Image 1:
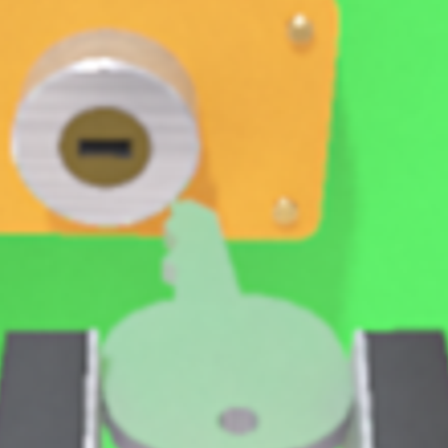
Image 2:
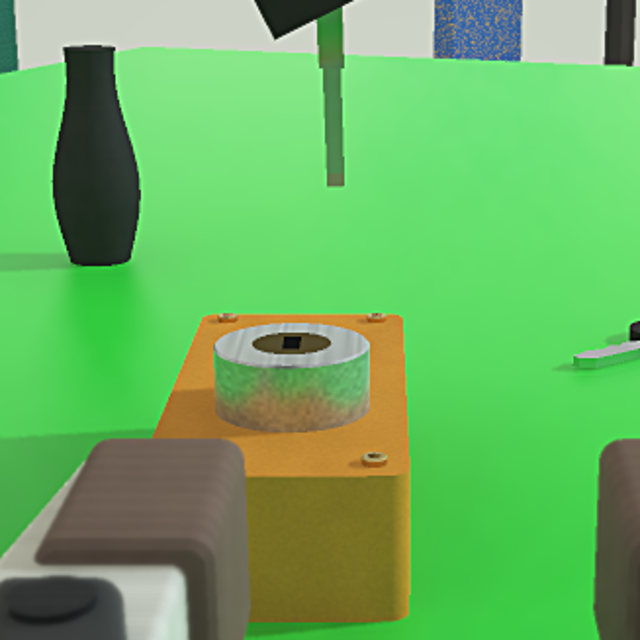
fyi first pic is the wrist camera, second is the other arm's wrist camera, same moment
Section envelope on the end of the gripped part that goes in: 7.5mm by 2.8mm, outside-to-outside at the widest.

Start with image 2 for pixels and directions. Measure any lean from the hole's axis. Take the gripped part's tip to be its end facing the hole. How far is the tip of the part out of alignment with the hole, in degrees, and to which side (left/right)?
1.5 degrees, right

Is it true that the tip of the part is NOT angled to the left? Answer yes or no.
yes

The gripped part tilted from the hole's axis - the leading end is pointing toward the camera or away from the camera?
away

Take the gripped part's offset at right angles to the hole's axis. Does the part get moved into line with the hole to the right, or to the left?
left

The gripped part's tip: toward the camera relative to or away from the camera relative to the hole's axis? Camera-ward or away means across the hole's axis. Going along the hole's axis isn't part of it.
toward

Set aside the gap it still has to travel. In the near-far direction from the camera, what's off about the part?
It's too near the camera.
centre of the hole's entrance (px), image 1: (105, 148)
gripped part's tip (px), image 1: (180, 210)
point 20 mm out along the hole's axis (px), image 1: (98, 224)
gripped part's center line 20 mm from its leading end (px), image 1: (206, 313)
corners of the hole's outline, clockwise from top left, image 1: (77, 137), (132, 139), (132, 158), (77, 156)
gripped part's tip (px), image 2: (336, 184)
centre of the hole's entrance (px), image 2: (291, 343)
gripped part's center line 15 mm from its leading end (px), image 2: (332, 91)
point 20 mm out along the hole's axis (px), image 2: (289, 227)
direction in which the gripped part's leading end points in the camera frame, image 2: [0.01, 0.91, 0.41]
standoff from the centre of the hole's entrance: 29.2 mm
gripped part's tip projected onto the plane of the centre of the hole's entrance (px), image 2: (337, 360)
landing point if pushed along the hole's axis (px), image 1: (179, 98)
